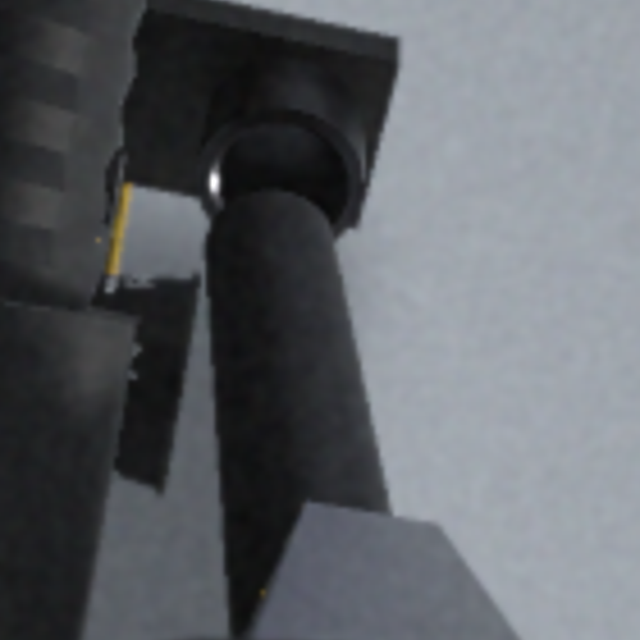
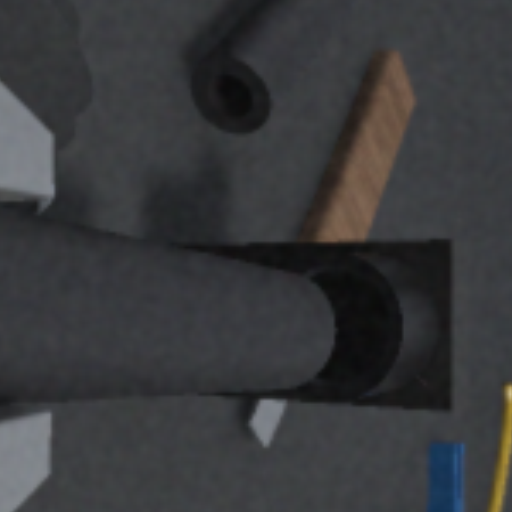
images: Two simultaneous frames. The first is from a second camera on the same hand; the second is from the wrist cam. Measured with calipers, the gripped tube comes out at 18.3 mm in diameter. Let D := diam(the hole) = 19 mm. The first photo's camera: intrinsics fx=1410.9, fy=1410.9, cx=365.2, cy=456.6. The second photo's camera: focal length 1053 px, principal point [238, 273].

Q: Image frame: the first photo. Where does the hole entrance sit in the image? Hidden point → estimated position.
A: [280, 185]
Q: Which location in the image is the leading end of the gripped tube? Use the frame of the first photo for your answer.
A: [269, 249]
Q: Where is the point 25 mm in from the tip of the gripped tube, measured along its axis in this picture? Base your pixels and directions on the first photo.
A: [283, 347]
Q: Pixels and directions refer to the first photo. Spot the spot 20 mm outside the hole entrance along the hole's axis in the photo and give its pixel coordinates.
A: [273, 257]
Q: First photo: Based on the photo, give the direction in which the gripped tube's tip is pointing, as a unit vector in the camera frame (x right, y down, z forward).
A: [-0.12, -0.61, 0.78]
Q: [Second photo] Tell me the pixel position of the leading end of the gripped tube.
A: [279, 330]
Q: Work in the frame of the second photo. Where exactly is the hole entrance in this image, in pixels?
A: [332, 326]
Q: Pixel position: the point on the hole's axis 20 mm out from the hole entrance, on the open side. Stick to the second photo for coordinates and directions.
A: [276, 329]
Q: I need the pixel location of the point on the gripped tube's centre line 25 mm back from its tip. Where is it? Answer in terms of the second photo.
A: [210, 324]
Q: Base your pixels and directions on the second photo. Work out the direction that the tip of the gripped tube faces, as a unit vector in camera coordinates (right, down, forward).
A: [0.40, 0.08, 0.91]
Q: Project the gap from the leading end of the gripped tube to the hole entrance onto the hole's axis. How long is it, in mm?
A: 17.9 mm
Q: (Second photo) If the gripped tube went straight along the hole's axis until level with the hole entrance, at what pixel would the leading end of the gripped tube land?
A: [328, 326]
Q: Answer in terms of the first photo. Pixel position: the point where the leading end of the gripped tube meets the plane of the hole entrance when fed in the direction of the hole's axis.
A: [275, 185]
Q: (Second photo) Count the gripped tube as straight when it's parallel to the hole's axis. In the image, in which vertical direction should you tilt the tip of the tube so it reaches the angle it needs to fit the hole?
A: Up
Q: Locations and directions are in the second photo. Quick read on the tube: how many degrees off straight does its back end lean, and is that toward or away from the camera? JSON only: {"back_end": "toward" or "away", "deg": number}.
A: {"back_end": "toward", "deg": 7}
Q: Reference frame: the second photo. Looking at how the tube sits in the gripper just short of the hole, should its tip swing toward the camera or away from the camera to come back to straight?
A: Its tip should swing 7° toward the camera.
